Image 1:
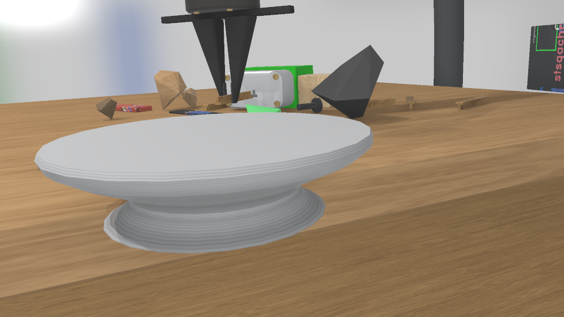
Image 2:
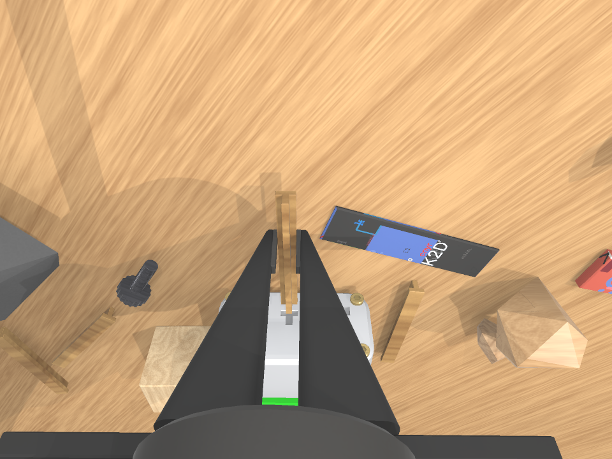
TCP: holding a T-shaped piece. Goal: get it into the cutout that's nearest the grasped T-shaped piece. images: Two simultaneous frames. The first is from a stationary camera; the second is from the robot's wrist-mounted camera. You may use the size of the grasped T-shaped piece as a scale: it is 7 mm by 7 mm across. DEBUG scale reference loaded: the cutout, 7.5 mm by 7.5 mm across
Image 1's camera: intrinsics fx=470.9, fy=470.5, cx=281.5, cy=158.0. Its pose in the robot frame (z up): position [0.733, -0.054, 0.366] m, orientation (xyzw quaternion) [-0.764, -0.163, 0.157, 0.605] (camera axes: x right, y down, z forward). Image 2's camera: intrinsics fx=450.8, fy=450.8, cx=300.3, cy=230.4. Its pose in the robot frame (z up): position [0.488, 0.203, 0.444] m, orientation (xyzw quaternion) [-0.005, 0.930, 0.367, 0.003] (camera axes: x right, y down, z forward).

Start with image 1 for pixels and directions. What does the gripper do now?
It's lined up and straight, so slide it straight in.
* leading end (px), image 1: x=250, y=94
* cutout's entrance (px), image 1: x=253, y=93
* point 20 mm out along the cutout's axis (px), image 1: x=243, y=95
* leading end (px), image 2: x=289, y=307
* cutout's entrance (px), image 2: x=289, y=317
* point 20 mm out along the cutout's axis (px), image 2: x=288, y=288
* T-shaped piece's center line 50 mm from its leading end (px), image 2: x=286, y=219
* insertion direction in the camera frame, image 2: [-0.01, 0.73, 0.68]
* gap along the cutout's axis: 7.6 mm
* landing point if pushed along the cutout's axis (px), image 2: x=289, y=317
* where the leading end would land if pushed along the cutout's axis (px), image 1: x=253, y=93
